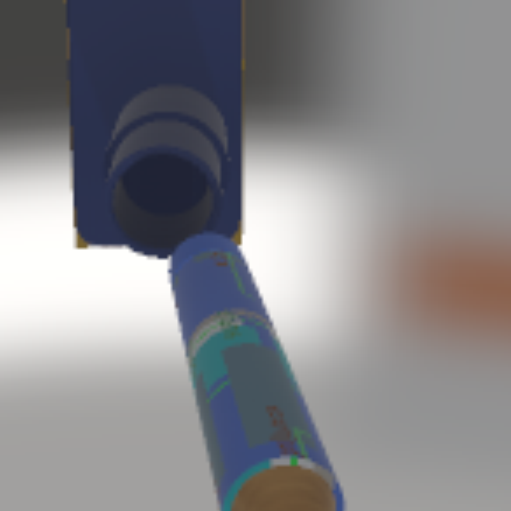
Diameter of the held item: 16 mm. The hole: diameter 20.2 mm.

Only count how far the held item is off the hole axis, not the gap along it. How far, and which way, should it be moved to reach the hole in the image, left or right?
9.8 mm left

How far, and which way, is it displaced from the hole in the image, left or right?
9.8 mm right

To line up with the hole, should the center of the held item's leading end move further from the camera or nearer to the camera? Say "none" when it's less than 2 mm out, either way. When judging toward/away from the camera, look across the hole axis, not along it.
nearer

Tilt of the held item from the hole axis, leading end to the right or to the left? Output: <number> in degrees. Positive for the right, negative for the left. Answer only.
-5

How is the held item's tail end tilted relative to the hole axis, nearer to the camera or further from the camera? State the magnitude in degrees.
nearer, 1°

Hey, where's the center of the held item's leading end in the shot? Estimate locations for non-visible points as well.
(207, 268)

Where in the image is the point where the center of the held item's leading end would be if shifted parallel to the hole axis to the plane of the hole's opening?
(207, 267)

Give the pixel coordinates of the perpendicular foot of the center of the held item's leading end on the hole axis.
(162, 203)

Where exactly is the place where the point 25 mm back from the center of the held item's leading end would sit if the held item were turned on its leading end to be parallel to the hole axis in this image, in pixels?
(207, 311)
